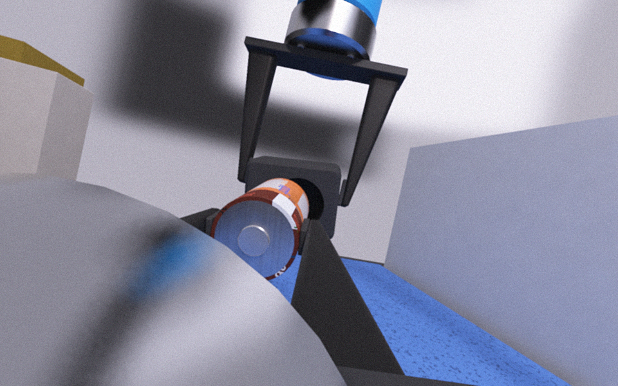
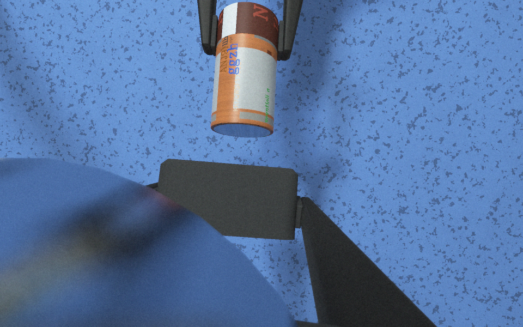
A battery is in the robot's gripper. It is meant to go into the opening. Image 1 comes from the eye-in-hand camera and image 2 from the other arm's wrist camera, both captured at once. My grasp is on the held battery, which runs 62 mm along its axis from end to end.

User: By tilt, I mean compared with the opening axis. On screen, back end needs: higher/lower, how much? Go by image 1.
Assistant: Lower, 2°
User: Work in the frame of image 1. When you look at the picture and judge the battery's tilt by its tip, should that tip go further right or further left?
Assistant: The tip should go further right.
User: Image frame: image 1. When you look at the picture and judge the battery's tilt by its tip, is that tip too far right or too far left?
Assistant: The tip is too far left.
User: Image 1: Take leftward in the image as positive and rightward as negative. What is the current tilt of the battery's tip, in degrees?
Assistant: 2°
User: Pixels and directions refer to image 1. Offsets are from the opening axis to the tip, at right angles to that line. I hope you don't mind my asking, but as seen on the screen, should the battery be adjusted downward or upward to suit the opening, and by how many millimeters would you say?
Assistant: Downward, 3 mm
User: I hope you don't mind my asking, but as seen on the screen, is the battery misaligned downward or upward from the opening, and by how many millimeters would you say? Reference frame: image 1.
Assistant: Upward, 3 mm
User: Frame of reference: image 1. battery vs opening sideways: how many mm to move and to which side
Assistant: 8 mm, right
